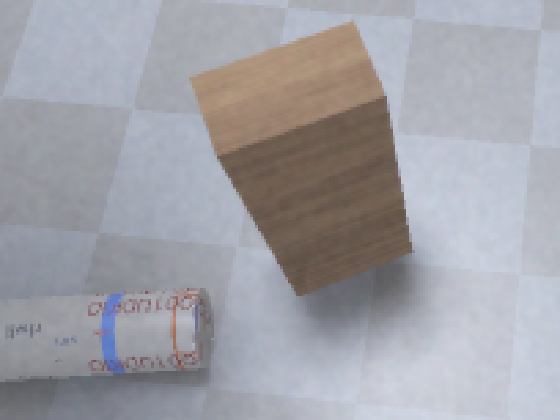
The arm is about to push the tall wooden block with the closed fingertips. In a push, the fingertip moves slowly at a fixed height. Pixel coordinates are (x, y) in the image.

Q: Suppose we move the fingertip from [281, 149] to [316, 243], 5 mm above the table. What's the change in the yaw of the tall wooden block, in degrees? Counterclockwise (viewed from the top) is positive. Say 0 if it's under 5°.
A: 38

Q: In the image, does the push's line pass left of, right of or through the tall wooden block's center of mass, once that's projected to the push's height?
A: Left of it

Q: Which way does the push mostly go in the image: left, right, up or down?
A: down
